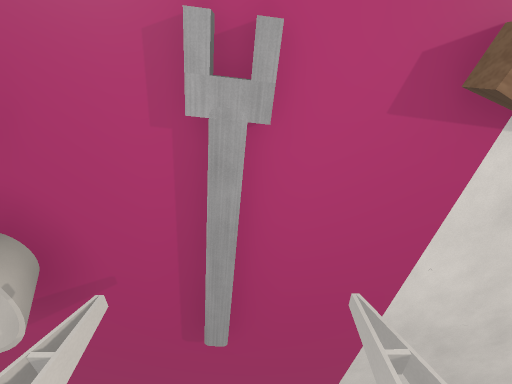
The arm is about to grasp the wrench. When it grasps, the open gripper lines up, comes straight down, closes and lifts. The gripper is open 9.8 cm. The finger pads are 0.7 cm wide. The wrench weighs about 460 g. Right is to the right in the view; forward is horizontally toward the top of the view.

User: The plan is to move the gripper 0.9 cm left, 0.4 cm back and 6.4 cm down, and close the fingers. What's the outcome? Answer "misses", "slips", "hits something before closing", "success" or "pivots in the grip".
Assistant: success
